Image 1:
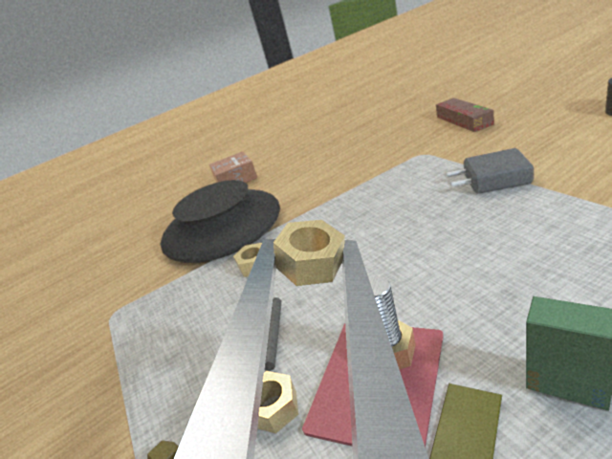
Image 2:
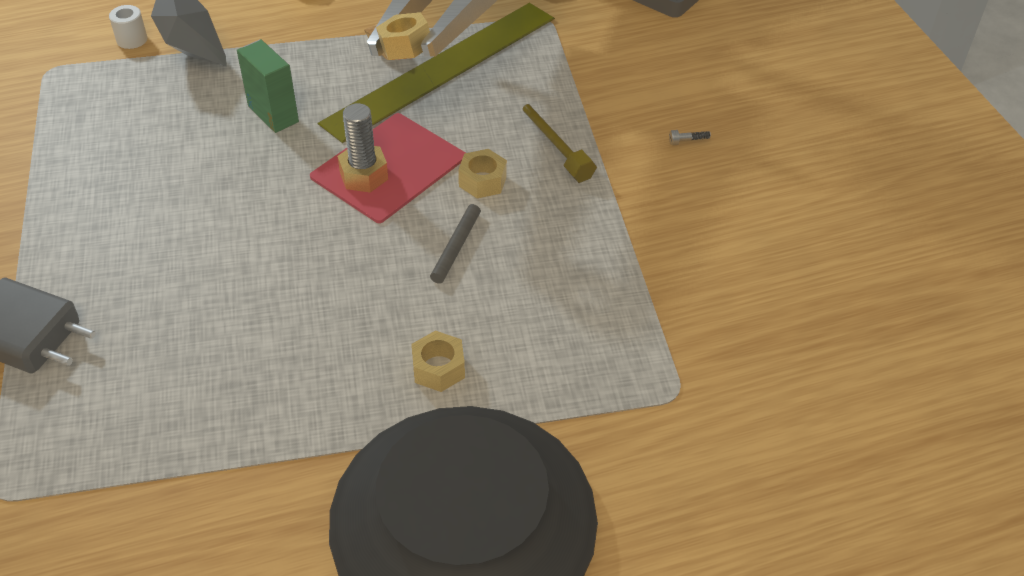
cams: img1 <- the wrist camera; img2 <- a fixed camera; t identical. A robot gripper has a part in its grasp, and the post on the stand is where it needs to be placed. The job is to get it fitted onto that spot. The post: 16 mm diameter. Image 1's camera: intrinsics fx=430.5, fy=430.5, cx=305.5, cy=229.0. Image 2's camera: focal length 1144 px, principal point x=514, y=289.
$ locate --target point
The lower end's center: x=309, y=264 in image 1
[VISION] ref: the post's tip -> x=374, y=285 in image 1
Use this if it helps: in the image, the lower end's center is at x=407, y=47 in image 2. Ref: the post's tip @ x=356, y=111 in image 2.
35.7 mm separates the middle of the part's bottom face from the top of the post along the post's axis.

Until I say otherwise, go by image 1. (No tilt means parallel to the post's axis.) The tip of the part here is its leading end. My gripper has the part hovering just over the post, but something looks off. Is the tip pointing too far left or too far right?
Too far left.
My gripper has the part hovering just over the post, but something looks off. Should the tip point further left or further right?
Further right.
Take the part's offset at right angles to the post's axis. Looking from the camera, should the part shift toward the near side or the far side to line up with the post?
Far side
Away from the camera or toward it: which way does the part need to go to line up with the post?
away
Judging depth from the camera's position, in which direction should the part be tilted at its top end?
Away from the camera's position
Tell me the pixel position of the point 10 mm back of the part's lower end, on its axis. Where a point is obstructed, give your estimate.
x=309, y=245
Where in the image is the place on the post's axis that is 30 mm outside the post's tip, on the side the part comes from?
x=363, y=236
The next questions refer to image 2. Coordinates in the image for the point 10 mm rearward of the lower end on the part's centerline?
x=403, y=30
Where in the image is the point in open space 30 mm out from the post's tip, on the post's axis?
x=351, y=68
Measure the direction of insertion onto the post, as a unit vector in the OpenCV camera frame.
[-0.01, 0.66, 0.75]
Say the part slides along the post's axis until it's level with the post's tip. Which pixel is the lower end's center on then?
x=411, y=99
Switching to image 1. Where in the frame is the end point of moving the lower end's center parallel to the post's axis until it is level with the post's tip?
x=328, y=324
